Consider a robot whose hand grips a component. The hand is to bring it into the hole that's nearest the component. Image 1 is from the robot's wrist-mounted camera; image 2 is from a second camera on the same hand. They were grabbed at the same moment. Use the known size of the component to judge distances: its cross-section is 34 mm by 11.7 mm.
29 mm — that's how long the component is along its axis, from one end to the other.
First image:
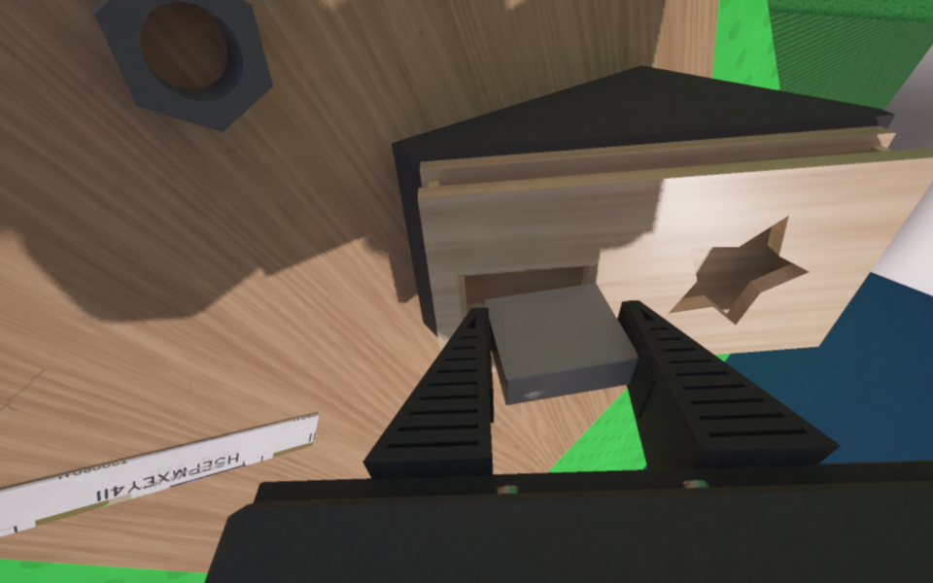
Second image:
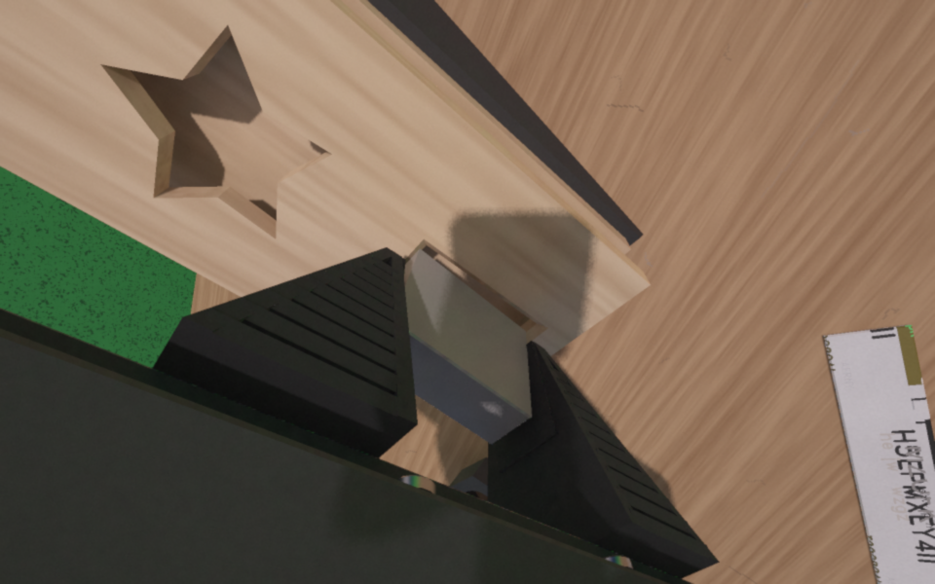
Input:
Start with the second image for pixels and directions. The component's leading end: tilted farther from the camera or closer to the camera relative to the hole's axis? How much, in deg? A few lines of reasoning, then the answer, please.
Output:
Leading end at (459,305)
20 mm back along its center line: (451,357)
If it were straight, that would be at (456,364)
The difference has a component of 6.6 px closer to the camera
At about 3.32 px/mm, that's 6.6 / 3.32 = 2.0 mm
Its tail end leans asin(2.0 / 20) = 6° that way, so its leading end points farther from the camera
=> 6° farther
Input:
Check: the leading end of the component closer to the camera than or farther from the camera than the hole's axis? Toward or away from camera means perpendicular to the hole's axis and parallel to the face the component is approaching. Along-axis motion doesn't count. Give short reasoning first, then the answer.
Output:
The second image: leading end at (459,305), hole at (465,309)
The first image: leading end at (539,304), hole at (526,294)
Let g be the gap along the axis, d the offset away from the second image's camera, and s the offset to the right in the second image
s ≈ -1.5 mm
In the second image it looks -0.9 mm out along the axis: 0.64 g + 0.77 d + 0.01 s = -0.9
In the first image it looks 3.9 mm out along the axis: 0.67 g - 0.67 d + 0.32 s = 3.9
Solving: g = 2.9 mm, d = -3.6 mm
=> closer
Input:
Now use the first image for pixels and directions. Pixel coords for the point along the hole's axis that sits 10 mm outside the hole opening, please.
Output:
(532,316)
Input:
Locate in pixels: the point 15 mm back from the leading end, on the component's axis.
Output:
(554,341)
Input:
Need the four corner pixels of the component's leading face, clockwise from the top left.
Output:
(483,298), (595,282), (590,309), (485,326)
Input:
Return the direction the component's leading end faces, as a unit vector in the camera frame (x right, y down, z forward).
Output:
[-0.16, -0.66, 0.73]
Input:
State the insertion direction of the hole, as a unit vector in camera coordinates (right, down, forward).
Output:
[-0.05, -0.64, 0.76]
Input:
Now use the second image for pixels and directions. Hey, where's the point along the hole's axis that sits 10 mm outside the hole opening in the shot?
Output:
(464,335)
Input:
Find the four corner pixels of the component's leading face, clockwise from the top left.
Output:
(420,247), (525,330), (494,355), (391,279)
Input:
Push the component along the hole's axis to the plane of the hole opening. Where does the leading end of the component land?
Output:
(460,298)
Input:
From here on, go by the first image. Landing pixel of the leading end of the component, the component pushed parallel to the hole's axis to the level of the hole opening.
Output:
(537,298)
